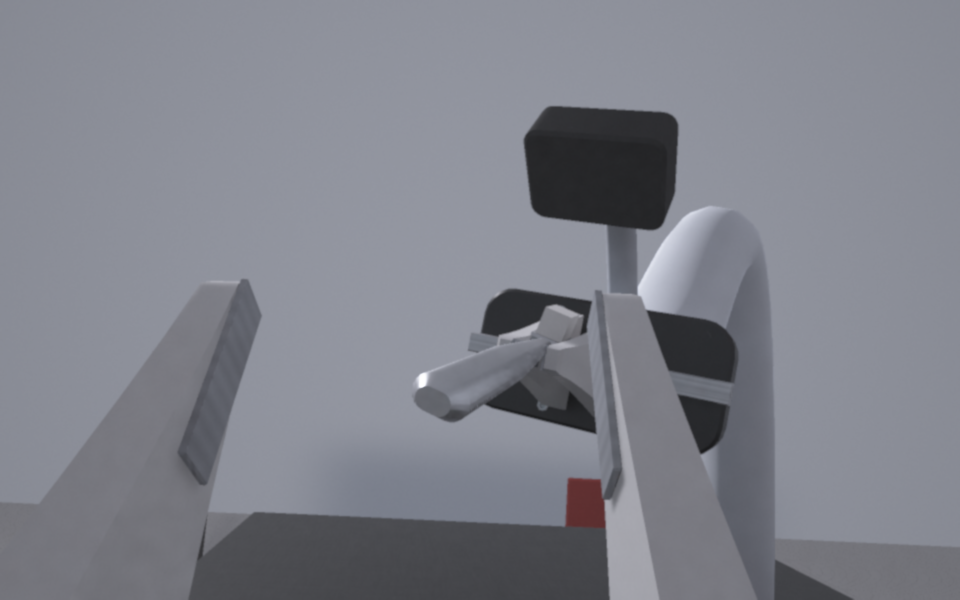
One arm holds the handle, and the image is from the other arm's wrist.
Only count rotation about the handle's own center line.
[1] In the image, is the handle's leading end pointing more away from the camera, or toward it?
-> toward
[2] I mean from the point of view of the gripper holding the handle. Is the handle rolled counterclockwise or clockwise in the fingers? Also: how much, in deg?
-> counterclockwise, 14°
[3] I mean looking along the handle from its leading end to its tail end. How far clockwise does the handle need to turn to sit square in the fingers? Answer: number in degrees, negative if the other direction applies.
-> -14
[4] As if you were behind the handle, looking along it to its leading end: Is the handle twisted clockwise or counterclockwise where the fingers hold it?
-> counterclockwise
